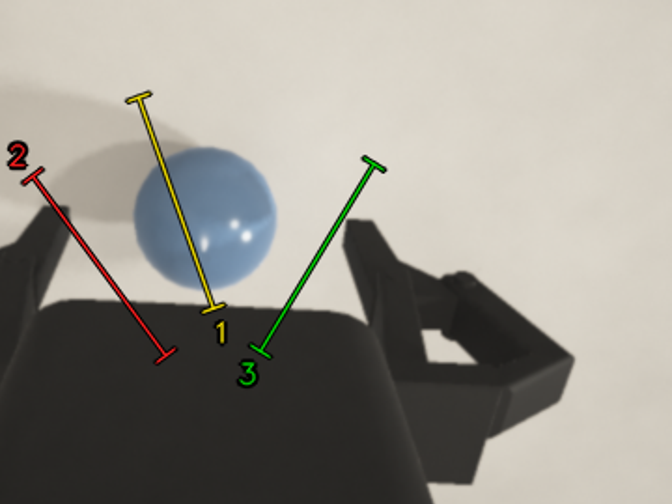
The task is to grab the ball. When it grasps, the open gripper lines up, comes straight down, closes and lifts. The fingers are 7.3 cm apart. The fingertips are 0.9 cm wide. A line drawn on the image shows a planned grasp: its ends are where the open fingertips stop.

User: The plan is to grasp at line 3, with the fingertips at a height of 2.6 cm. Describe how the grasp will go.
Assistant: The fingers miss it, and close on air.
